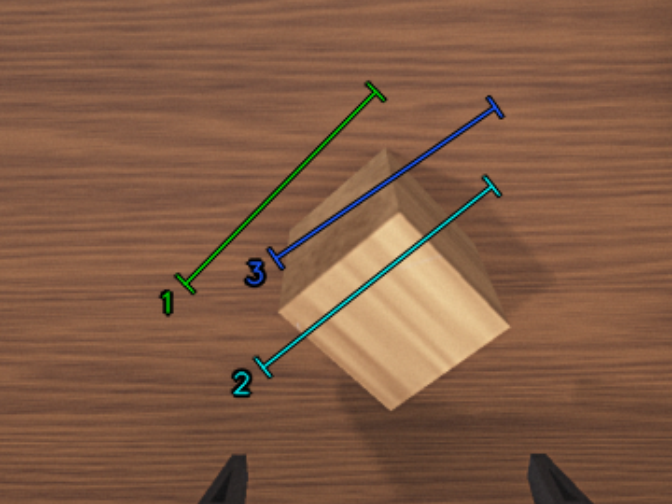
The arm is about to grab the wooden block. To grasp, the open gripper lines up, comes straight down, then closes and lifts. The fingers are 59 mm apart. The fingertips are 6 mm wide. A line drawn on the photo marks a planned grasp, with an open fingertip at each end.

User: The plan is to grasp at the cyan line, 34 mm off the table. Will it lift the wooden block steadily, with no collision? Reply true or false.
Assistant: true
